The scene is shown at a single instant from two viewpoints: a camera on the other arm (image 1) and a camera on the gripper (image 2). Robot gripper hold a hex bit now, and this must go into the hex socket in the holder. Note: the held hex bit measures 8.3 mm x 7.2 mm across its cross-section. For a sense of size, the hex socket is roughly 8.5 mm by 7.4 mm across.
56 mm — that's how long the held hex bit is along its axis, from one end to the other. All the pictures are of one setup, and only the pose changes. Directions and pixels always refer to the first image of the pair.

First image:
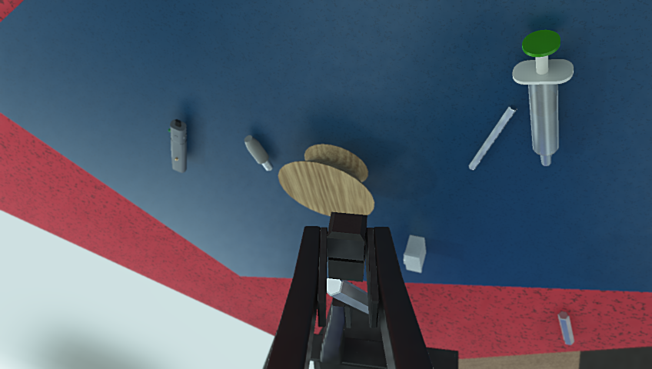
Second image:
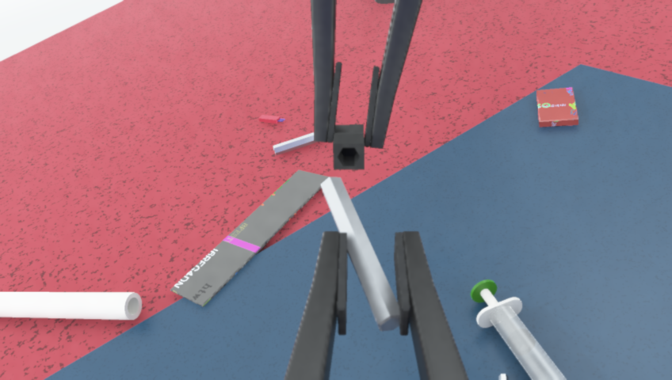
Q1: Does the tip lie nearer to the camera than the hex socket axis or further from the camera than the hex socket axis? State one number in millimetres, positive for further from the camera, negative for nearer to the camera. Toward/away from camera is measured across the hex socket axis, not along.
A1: 3.8
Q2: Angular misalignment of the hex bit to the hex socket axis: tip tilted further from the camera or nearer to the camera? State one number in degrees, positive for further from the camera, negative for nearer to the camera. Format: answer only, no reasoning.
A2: -19
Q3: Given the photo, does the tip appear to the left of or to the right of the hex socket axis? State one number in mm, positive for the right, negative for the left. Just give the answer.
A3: -5.3
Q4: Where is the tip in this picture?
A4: (332,284)
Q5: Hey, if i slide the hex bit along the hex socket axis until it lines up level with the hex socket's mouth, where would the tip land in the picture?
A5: (331,258)

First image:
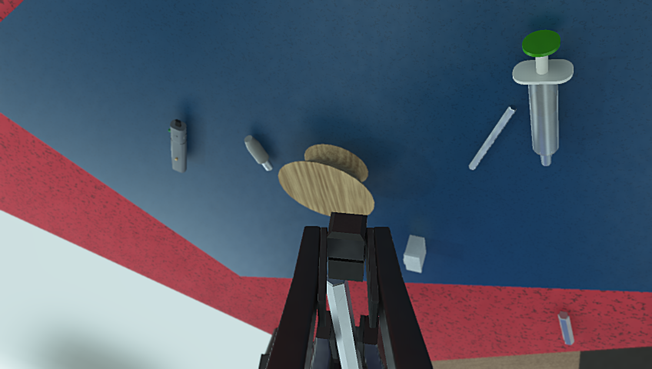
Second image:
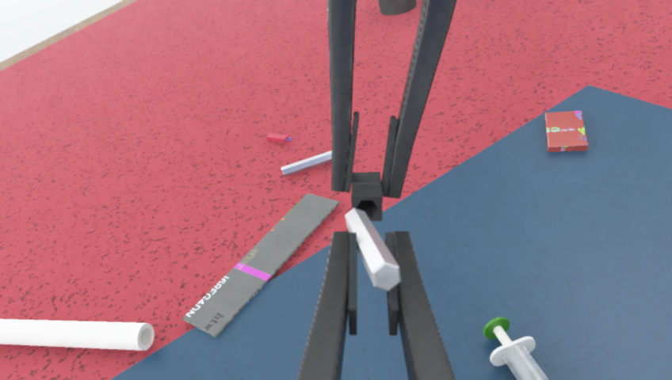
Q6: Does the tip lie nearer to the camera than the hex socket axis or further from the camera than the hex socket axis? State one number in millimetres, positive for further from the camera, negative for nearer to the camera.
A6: 0.6
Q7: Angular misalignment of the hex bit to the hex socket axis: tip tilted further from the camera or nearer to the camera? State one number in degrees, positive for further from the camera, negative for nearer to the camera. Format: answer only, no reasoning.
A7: 14
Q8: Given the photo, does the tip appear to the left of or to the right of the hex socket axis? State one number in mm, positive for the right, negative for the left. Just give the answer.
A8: -4.2
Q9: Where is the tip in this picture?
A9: (335,277)
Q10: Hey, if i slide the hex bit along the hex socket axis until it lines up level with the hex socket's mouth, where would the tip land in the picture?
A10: (335,266)
